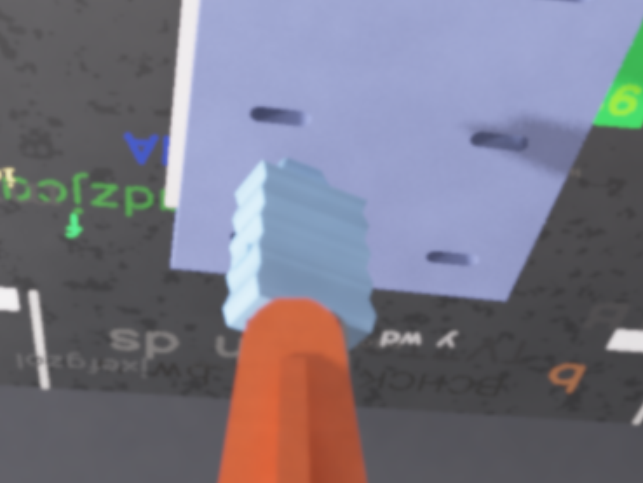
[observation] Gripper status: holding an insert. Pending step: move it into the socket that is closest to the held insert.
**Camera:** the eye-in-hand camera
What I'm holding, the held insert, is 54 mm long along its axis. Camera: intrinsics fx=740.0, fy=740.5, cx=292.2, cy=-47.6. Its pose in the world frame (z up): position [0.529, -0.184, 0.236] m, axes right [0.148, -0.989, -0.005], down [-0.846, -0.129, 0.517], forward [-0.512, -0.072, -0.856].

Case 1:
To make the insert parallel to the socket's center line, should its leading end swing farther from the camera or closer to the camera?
farther

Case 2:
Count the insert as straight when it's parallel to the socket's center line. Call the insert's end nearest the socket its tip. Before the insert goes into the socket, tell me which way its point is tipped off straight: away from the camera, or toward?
Toward

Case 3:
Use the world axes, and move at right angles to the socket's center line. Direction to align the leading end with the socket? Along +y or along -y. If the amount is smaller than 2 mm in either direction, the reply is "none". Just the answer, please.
+y

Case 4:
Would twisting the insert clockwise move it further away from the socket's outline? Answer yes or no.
Yes

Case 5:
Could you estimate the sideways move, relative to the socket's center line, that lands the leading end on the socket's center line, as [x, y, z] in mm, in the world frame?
[-6.3, 3.1, 0.0]

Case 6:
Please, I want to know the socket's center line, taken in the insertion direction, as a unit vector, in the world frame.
[0.00, 0.00, -1.00]

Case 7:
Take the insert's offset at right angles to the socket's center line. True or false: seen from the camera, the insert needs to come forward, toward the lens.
False

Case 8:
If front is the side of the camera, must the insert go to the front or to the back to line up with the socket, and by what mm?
To the back, 5.8 mm.

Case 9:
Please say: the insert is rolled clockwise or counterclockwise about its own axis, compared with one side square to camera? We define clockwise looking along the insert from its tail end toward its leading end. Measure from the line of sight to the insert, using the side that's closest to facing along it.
clockwise

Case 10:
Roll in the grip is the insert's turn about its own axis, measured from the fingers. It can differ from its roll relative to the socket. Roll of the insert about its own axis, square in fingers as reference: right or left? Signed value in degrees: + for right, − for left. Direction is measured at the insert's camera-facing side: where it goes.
29

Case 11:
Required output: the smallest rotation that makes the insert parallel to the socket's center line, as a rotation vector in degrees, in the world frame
[0, 4, 0]

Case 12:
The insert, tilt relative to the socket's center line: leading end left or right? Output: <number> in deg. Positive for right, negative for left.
1
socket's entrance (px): [280, 116]
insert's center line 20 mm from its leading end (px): [300, 279]
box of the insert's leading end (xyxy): [280, 158, 322, 177]
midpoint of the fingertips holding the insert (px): [292, 356]
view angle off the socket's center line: 44°
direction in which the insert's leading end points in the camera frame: [0.02, -0.57, 0.82]
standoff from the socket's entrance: 18.2 mm
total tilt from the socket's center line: 4°
